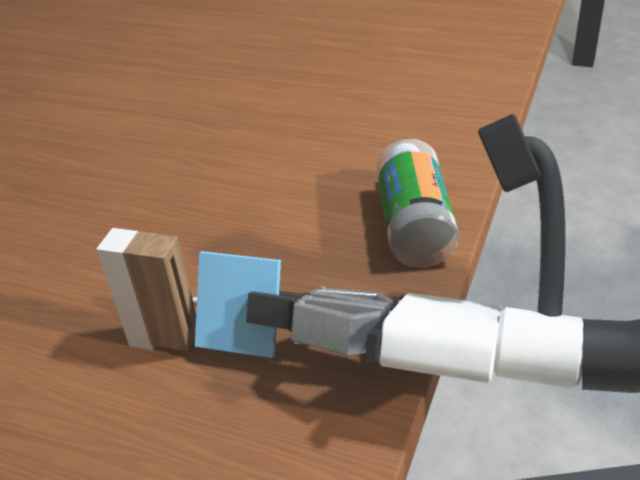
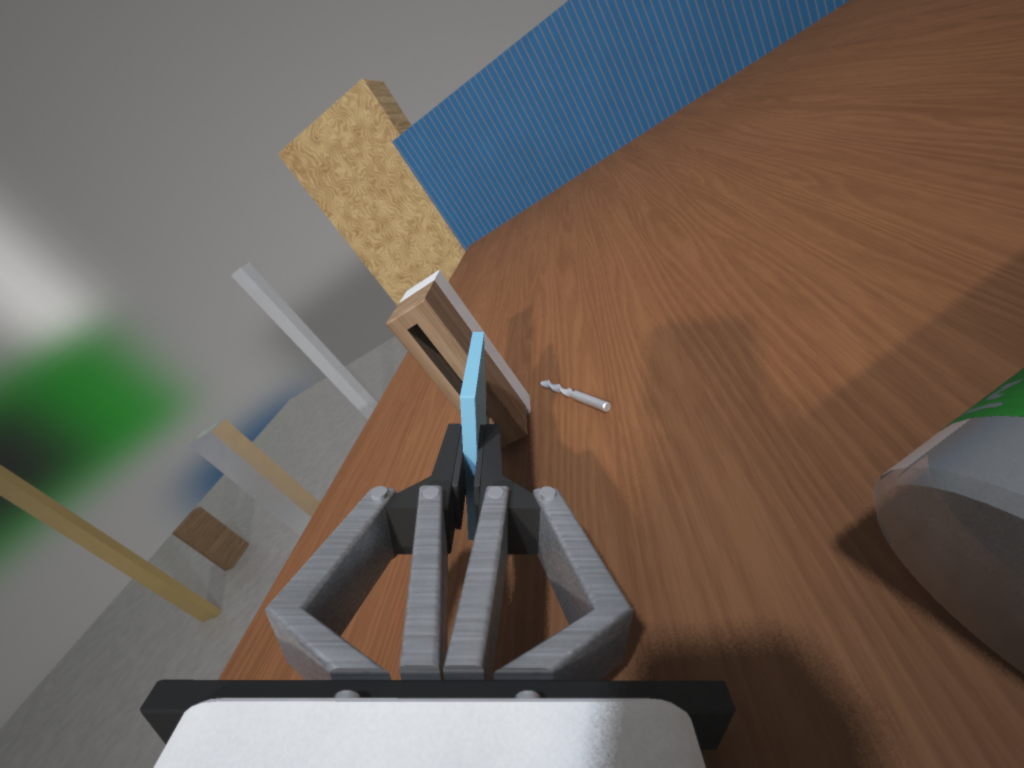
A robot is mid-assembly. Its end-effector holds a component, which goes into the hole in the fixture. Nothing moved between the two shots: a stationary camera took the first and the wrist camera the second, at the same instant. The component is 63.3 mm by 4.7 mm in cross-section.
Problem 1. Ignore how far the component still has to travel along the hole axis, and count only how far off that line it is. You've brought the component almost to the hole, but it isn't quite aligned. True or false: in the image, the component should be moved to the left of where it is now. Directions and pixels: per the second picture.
True

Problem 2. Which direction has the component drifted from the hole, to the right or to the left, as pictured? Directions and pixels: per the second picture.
It has drifted to the right.

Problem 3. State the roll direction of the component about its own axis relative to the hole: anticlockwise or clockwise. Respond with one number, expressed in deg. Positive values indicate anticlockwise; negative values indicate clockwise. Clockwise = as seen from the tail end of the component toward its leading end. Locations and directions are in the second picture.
-33

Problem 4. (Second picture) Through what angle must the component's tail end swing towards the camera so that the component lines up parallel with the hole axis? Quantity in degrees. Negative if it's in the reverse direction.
-1

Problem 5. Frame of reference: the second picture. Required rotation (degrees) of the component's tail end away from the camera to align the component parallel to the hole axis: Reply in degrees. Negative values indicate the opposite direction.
1

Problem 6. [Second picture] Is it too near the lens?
No

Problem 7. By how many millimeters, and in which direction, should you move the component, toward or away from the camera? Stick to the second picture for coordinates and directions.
1.9 mm toward the camera
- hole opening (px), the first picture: [181, 294]
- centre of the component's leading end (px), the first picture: [198, 299]
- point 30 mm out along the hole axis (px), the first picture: [224, 301]
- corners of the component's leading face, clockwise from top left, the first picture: [199, 252], [202, 251], [197, 344], [194, 346]
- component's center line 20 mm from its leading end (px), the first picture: [226, 302]
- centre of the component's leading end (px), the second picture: [480, 396]
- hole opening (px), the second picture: [455, 381]
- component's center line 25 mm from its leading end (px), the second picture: [476, 427]
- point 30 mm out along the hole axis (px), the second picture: [447, 417]
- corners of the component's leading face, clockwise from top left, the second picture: [472, 331], [484, 331], [487, 452], [477, 452]
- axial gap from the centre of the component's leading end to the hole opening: 6.7 mm
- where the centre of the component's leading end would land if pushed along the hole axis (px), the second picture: [481, 389]
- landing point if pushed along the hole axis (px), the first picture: [189, 297]

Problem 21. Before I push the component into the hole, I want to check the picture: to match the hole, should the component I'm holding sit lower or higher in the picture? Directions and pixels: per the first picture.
higher
